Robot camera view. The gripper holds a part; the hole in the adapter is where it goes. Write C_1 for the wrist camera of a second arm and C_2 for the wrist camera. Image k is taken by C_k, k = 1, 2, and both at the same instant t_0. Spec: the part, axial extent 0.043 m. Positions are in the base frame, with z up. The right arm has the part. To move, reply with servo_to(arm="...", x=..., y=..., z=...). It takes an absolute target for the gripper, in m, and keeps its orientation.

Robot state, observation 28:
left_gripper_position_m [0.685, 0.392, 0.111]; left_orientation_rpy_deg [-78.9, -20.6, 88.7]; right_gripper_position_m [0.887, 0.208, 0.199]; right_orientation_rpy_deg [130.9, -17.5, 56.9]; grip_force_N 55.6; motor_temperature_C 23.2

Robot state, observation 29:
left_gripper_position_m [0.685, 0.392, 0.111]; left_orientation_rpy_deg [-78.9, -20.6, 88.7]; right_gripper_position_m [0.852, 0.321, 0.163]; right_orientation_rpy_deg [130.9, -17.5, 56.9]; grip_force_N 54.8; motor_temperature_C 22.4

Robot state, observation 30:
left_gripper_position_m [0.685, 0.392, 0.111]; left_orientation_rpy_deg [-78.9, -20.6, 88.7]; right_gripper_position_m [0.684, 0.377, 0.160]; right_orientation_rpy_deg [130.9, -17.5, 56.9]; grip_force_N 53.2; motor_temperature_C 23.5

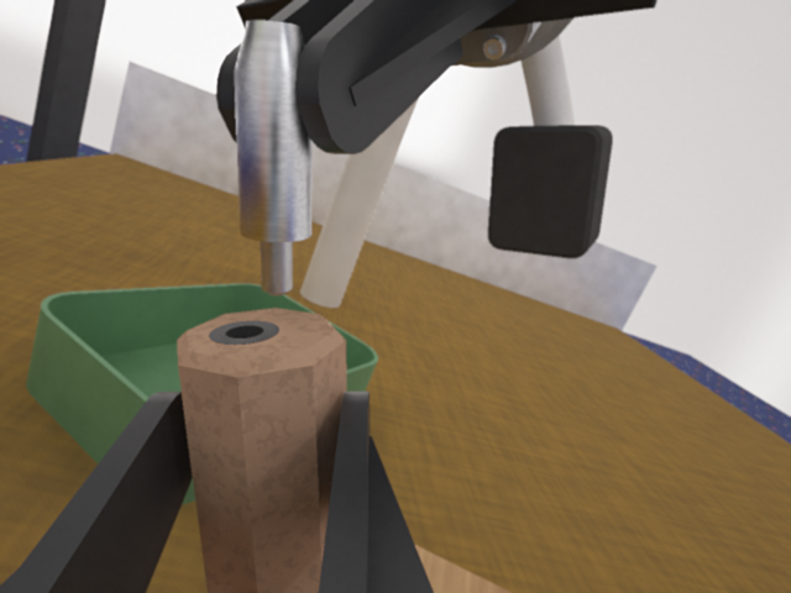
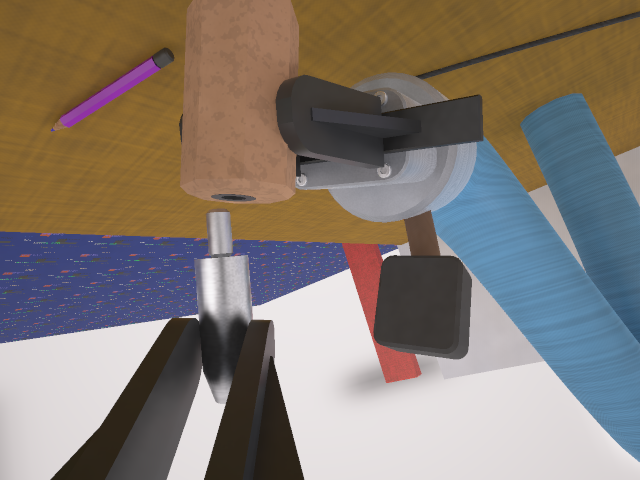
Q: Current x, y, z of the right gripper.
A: [0.684, 0.377, 0.160]
